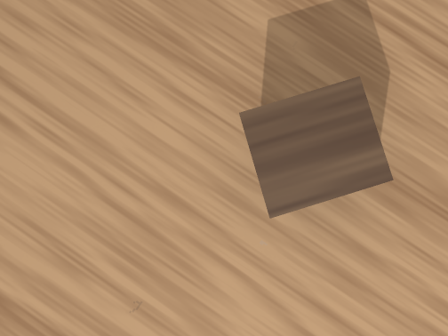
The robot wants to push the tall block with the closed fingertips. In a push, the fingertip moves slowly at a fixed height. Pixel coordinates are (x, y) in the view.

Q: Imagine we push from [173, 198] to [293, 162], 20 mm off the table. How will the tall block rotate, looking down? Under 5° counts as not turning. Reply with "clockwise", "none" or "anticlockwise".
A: none
